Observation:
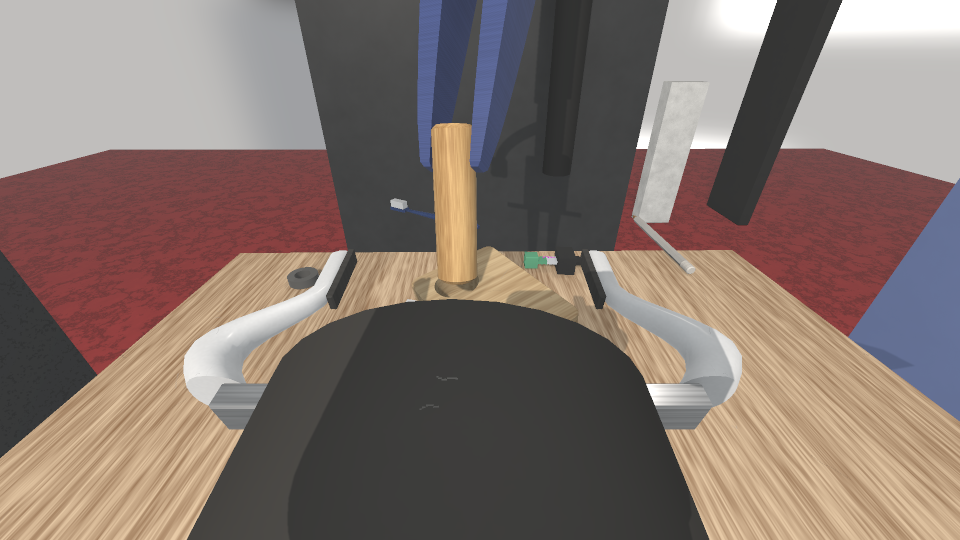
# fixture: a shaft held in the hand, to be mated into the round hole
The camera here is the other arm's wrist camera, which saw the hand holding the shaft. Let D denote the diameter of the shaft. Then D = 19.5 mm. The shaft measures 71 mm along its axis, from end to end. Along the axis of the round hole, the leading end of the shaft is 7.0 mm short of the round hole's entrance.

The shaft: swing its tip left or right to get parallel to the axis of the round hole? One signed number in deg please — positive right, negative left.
+10

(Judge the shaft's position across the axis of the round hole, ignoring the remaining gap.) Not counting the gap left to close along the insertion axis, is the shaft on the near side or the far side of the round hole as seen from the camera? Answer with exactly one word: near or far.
near

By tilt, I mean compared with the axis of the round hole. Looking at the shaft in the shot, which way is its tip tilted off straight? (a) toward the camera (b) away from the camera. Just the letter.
a

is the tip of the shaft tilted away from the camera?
no
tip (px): (457, 279)
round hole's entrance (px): (456, 282)
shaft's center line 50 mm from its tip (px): (454, 174)
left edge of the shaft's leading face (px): (442, 280)
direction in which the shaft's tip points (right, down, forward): [0.01, 0.96, 0.30]
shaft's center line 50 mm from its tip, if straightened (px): (436, 184)
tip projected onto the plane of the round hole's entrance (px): (460, 290)
